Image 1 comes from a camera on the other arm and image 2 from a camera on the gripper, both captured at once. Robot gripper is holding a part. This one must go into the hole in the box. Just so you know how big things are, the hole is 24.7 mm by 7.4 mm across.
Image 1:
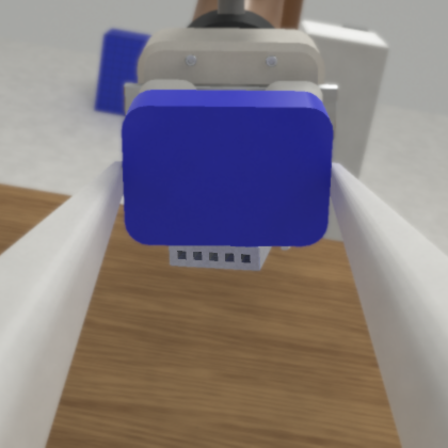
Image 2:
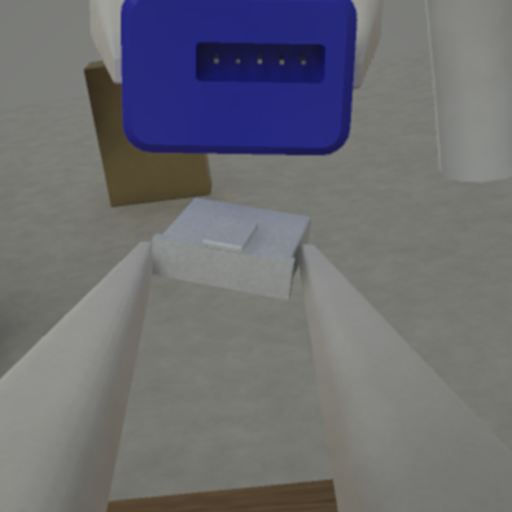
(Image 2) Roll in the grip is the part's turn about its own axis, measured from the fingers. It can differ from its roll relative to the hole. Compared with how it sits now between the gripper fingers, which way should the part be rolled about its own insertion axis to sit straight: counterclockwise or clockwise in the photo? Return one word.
counterclockwise
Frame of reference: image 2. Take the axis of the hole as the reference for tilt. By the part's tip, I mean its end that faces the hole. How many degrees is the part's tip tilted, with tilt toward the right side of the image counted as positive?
14°
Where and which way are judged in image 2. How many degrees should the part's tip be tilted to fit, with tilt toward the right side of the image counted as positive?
-14°
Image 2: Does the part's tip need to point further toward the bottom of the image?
Yes
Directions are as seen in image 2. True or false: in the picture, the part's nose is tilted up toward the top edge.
True
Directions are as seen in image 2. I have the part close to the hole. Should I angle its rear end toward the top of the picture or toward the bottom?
Top
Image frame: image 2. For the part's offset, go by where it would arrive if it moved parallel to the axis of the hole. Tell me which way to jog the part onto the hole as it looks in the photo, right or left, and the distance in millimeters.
Right, 1.6 millimeters
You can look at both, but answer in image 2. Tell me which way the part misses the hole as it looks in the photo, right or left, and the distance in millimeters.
Left, 1.6 millimeters
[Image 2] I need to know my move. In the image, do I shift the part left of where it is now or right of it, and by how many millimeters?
Right of it, 1.6 mm
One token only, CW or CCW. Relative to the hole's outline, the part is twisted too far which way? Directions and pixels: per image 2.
CW
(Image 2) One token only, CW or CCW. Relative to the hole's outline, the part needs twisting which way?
CCW
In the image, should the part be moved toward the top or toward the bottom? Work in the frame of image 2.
Top
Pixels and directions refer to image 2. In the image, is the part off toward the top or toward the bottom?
Bottom
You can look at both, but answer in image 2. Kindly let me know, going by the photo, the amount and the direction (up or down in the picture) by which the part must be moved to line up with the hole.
Up, 31.0 mm
